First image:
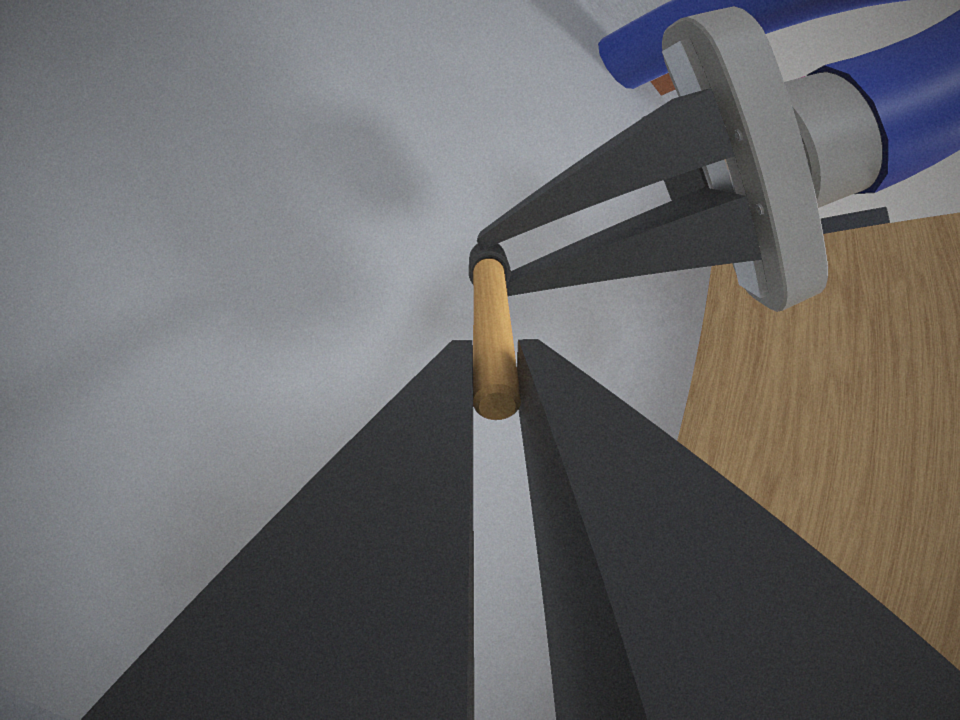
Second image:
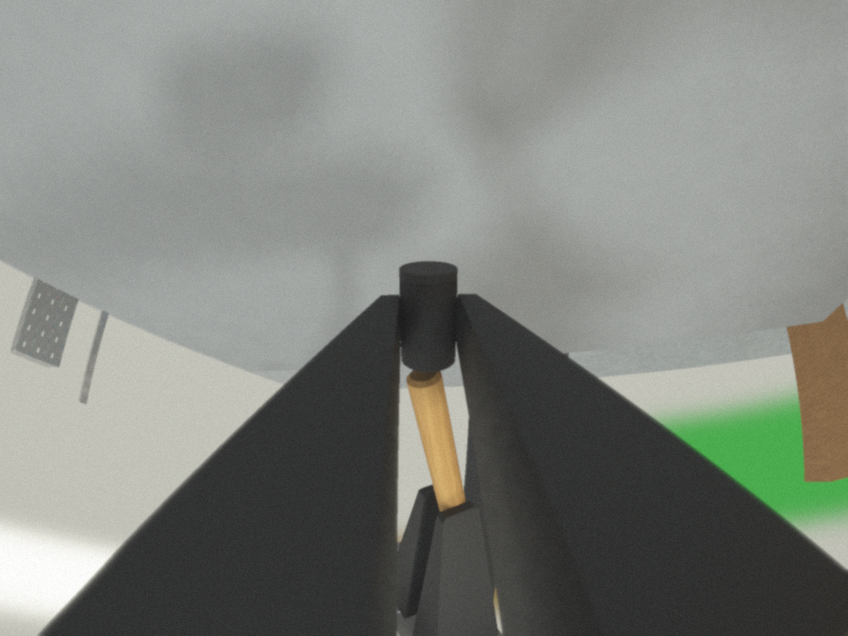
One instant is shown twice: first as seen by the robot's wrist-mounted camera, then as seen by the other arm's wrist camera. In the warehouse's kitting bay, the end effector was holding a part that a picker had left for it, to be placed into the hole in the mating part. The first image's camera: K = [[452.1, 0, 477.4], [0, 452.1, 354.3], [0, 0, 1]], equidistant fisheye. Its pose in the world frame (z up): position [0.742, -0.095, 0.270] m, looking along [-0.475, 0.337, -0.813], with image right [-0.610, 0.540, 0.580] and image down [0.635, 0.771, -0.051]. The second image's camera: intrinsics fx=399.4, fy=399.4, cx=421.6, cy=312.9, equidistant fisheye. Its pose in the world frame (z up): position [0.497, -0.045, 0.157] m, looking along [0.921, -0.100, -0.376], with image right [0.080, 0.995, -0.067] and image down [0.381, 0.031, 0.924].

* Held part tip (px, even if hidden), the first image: [488, 271]
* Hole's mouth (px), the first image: [489, 272]
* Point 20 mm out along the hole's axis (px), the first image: [491, 284]
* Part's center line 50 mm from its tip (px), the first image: [492, 335]
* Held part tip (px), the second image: [423, 373]
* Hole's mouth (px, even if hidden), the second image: [428, 359]
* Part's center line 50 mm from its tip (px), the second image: [444, 469]
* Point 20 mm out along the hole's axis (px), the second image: [428, 408]
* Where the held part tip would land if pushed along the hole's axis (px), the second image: [423, 360]
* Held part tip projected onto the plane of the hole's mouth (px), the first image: [488, 268]

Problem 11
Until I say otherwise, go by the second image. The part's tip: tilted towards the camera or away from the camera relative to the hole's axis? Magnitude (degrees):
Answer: Towards, 5°

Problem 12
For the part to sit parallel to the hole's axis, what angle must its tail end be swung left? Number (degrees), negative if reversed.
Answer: 10

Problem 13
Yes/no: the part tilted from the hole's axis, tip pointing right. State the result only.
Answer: No

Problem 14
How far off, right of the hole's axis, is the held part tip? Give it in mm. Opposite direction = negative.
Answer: -2

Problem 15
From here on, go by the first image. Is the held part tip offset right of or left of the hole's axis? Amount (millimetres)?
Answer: Left, 1 mm
